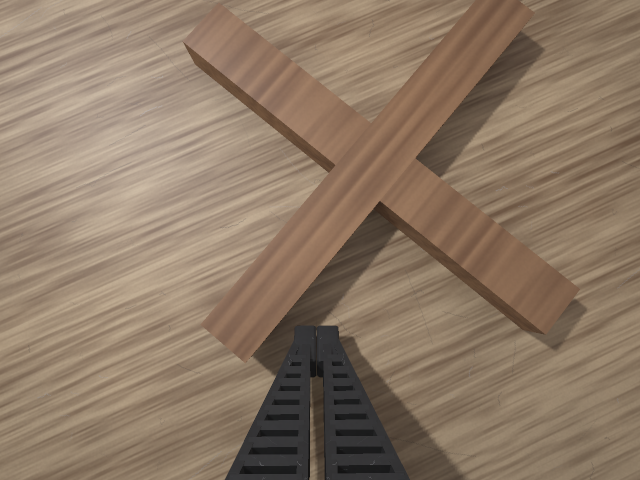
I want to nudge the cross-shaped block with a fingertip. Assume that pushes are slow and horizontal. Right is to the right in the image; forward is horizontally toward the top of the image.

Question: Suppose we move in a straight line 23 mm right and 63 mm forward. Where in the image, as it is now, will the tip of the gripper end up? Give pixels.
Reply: (382, 152)

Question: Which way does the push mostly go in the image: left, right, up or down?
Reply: up

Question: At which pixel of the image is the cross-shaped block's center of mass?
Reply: (372, 167)

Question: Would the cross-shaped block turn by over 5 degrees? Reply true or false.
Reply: false
